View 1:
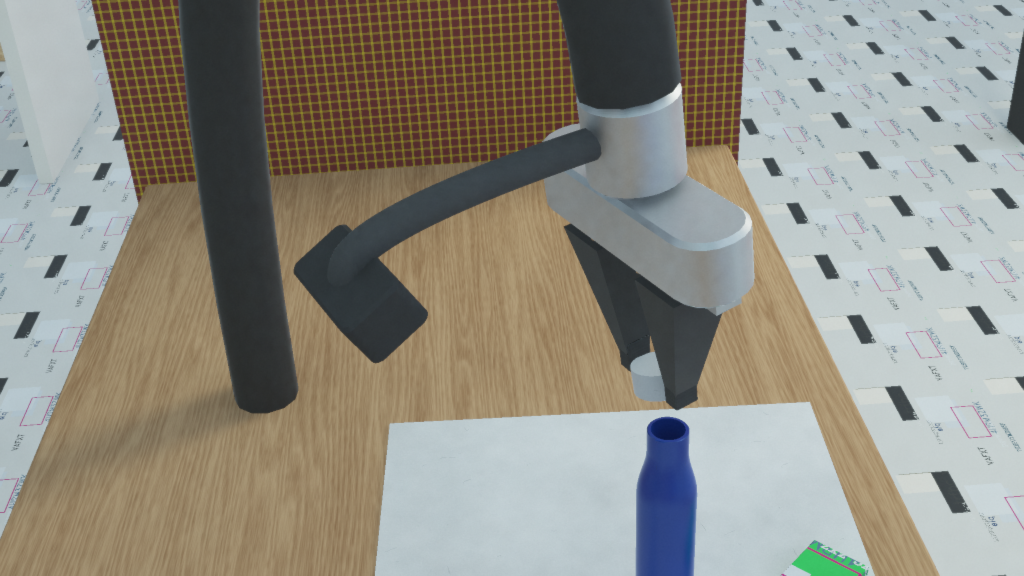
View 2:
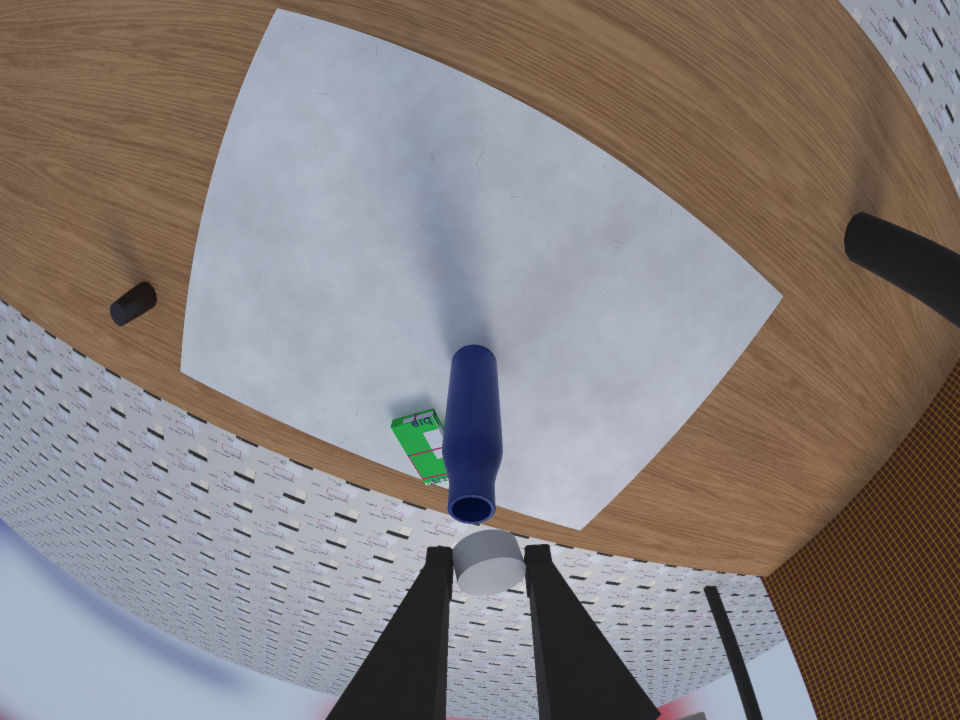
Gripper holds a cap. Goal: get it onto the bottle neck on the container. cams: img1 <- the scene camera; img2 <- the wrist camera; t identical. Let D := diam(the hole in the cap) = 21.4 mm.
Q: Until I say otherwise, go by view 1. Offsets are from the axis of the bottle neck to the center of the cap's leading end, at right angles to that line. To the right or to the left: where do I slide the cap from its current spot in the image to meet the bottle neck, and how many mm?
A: To the right, 3.6 mm
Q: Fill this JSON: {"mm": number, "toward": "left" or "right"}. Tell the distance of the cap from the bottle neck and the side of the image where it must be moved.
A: {"mm": 3.6, "toward": "right"}
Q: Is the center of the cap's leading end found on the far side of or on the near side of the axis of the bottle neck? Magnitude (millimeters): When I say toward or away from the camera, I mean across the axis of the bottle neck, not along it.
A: 3.8 mm to the far side
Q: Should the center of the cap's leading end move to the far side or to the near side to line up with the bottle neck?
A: Near side
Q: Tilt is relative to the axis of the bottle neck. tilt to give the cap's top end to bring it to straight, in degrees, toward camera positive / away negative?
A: +8°
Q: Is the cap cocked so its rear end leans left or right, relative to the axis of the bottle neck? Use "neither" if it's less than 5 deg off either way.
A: Left
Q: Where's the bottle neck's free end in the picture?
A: (668, 429)
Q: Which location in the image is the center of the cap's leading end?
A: (661, 388)
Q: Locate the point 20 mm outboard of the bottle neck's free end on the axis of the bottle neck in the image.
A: (669, 395)
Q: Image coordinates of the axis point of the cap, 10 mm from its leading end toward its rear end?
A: (658, 369)
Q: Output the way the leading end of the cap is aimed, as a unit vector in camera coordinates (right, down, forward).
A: [0.17, 0.91, 0.37]
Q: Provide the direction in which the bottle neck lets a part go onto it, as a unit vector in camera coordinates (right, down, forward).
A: [0.05, 0.85, 0.53]
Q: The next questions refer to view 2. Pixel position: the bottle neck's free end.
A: (471, 510)
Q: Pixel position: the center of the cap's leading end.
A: (484, 549)
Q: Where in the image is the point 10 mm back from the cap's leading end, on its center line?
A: (490, 570)
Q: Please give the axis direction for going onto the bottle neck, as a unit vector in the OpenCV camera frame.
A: [-0.02, -0.51, 0.86]
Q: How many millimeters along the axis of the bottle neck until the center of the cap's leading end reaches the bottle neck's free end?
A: 21.0 mm
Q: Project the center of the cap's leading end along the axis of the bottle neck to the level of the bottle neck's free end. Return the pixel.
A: (484, 508)
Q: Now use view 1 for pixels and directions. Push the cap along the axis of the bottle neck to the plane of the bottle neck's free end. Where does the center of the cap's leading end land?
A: (660, 423)
